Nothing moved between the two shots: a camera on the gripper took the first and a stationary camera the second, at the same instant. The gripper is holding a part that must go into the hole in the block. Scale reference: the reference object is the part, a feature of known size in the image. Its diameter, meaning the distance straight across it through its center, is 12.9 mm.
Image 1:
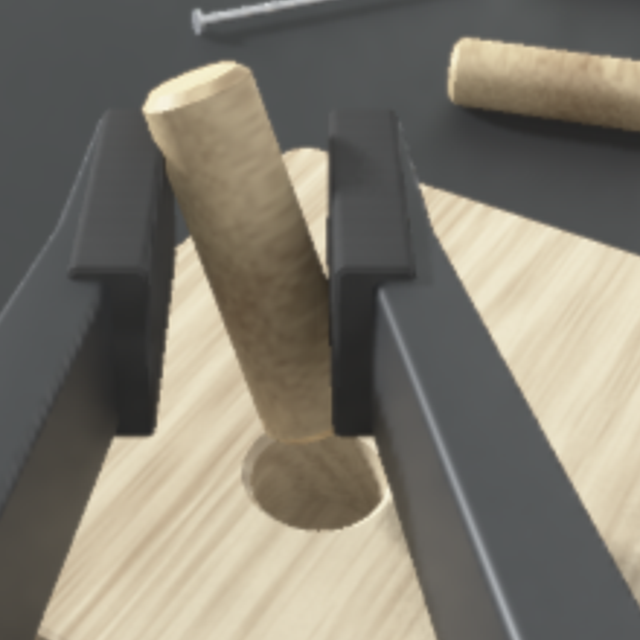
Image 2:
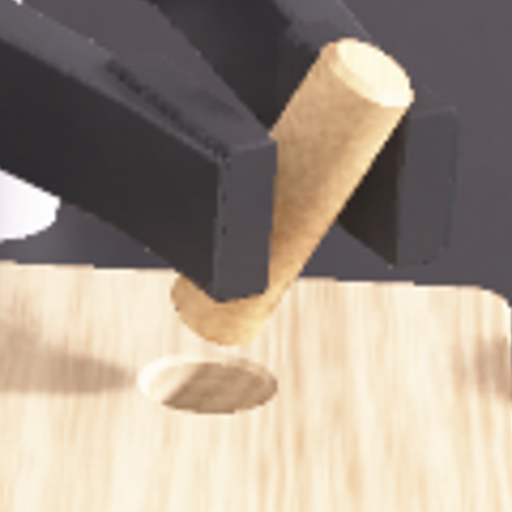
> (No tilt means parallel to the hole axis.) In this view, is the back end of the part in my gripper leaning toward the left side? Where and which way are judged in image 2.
No
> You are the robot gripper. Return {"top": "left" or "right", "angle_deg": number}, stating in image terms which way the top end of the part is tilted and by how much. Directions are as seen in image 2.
{"top": "right", "angle_deg": 26.3}
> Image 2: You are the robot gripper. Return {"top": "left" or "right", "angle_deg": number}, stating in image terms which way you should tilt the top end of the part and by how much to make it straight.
{"top": "left", "angle_deg": 26.3}
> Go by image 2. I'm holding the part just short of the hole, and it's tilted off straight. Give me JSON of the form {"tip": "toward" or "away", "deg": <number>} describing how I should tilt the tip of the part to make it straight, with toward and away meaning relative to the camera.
{"tip": "toward", "deg": 5.3}
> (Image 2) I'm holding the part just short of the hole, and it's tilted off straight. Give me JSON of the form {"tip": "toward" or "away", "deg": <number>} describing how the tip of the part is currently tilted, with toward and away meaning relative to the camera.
{"tip": "away", "deg": 5.3}
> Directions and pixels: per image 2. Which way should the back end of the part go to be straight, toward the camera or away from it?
Away from the camera, by 5.3°.
